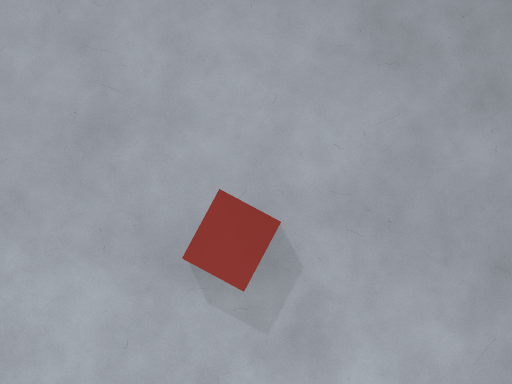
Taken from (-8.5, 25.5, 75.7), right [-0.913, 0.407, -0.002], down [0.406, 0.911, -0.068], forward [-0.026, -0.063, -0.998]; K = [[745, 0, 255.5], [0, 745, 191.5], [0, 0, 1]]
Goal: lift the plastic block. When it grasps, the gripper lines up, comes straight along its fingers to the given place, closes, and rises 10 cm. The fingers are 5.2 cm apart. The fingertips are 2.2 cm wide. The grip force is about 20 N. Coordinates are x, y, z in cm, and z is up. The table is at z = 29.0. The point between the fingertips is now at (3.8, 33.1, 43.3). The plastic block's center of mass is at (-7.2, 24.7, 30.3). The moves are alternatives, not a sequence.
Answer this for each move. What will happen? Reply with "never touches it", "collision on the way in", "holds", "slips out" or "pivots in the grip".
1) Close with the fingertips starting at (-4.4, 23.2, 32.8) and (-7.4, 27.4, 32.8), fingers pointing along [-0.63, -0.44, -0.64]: never touches it
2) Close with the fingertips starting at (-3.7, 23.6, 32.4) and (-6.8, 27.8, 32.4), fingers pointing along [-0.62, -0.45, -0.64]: never touches it
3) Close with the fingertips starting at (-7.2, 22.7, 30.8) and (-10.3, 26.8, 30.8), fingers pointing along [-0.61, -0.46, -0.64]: collision on the way in
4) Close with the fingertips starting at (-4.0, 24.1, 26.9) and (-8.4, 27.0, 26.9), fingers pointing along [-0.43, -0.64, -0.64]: collision on the way in
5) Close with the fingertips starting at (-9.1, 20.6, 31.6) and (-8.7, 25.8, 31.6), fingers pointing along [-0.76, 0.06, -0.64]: collision on the way in
